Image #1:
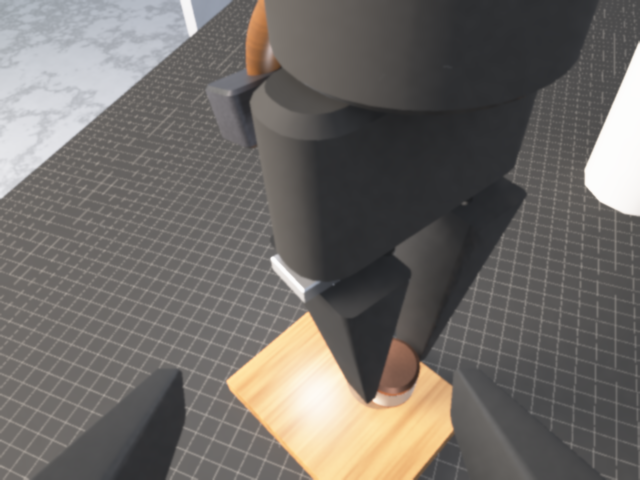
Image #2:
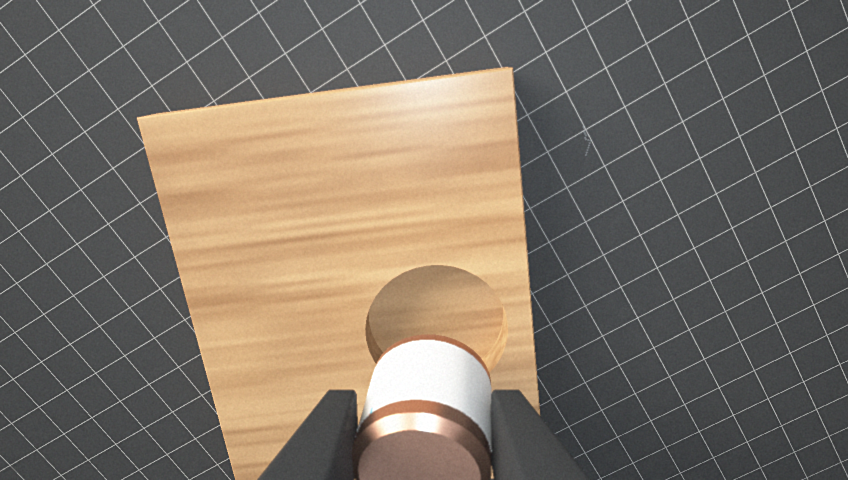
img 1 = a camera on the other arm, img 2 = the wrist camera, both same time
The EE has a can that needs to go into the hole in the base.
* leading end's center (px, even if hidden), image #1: (387, 381)
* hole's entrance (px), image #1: (378, 378)
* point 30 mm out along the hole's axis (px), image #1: (381, 350)
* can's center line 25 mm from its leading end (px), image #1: (391, 366)
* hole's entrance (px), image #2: (436, 331)
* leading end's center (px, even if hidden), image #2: (432, 378)
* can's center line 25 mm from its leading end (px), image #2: (421, 460)
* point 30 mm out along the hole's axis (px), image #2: (439, 401)
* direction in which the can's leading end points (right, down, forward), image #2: [0.10, -0.42, 0.90]
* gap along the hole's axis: 8.9 mm
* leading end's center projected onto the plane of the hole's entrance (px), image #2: (432, 359)
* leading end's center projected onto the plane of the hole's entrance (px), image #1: (386, 389)
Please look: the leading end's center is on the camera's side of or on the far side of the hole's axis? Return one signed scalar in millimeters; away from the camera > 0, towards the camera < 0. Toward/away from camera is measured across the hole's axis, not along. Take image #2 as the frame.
7.4
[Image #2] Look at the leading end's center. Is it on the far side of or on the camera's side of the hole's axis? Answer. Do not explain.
far side
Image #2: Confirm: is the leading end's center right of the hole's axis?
no
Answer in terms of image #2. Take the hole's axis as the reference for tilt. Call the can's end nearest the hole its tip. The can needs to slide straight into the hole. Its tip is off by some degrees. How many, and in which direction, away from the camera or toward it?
8 degrees, toward the camera.
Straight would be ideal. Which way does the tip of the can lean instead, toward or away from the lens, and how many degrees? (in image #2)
Toward the lens, 8°
